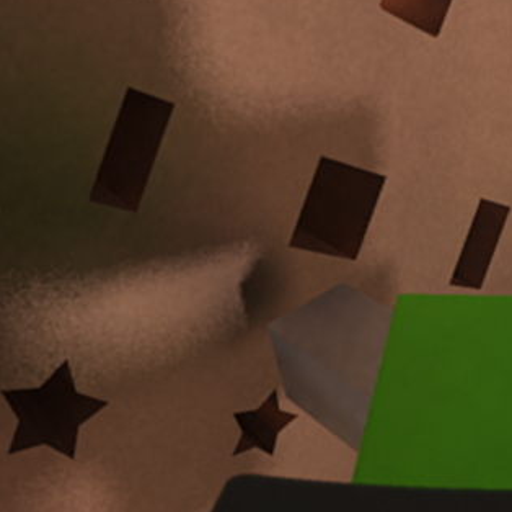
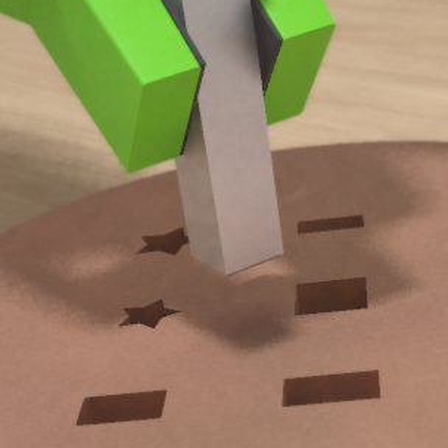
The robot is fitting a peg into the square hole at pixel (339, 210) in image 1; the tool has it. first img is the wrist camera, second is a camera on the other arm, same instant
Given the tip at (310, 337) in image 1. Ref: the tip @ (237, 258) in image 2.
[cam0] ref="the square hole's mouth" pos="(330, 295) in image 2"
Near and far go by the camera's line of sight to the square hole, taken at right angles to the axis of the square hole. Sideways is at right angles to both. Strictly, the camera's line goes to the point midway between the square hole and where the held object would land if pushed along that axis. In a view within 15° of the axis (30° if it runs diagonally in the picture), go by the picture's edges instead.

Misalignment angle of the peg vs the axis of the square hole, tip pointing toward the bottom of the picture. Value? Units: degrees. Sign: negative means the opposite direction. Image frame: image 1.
0
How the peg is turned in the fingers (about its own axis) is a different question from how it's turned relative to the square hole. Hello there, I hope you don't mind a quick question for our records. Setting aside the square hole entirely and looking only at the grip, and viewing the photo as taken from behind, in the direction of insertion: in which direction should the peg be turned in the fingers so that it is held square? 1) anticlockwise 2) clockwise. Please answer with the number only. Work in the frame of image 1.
2
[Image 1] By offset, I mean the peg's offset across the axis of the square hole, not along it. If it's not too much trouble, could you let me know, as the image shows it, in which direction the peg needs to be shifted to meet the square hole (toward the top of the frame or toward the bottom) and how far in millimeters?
Toward the top of the frame, 14 mm
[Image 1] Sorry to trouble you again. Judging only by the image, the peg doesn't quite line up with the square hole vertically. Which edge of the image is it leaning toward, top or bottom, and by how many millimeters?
Bottom, 14 mm
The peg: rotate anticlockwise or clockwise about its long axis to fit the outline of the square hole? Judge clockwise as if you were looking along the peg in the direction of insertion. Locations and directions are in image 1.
clockwise
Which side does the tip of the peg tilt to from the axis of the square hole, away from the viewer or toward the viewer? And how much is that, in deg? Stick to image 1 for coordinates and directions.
0°
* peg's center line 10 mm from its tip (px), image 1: (368, 377)
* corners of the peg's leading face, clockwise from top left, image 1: (269, 323), (335, 287), (347, 349), (286, 386)
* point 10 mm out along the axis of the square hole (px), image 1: (395, 239)
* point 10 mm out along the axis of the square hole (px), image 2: (324, 234)
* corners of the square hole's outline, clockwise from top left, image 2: (295, 284), (365, 276), (367, 308), (294, 315)
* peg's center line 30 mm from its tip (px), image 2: (207, 59)
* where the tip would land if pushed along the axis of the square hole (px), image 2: (243, 295)
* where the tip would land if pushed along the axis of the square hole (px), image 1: (278, 314)
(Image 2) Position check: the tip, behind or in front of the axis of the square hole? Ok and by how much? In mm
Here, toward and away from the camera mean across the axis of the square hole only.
behind, 5 mm
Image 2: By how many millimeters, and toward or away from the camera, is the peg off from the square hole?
5 mm away from the camera.
